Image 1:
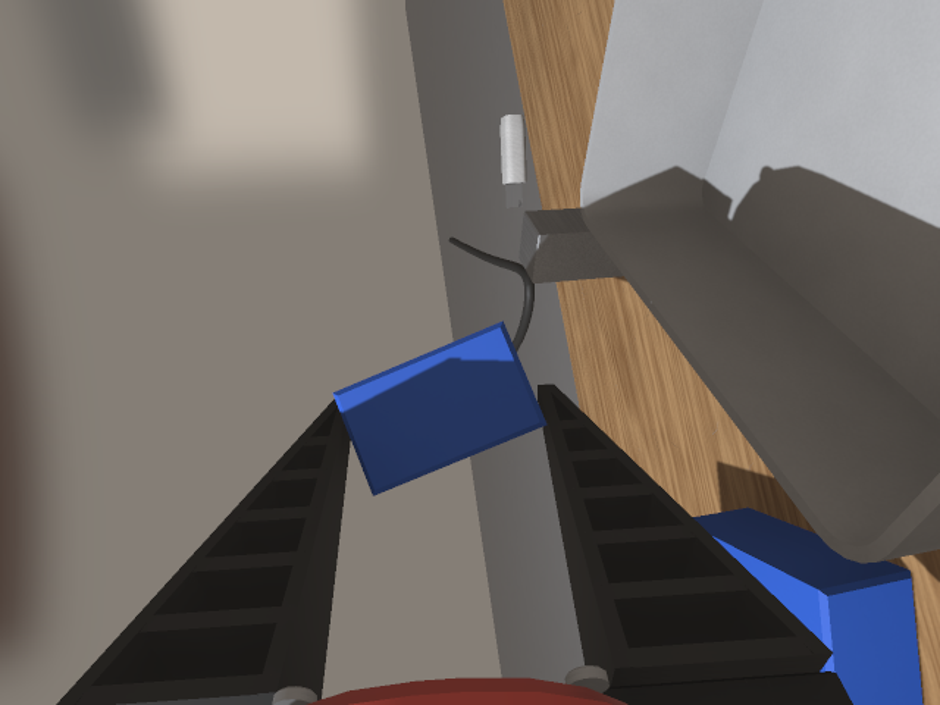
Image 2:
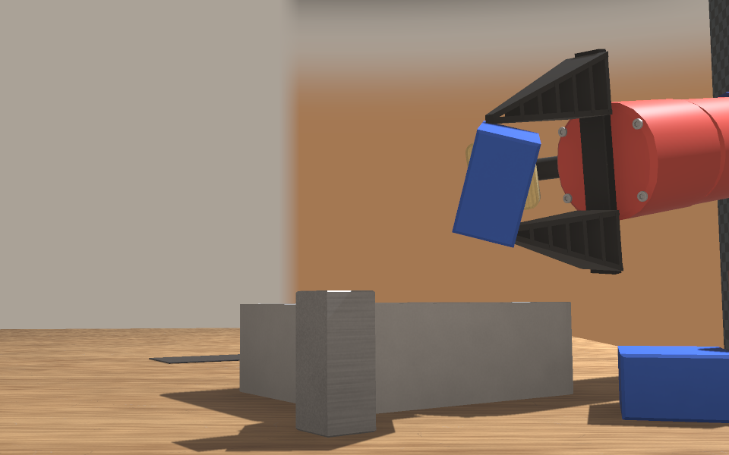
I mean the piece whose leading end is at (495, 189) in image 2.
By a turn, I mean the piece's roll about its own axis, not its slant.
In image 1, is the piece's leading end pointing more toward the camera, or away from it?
away
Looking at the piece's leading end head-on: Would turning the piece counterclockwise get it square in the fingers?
yes
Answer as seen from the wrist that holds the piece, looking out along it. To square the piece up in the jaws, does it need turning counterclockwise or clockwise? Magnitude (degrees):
clockwise, 18.8°
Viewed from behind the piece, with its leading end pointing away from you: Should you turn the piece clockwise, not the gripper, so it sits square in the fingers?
yes
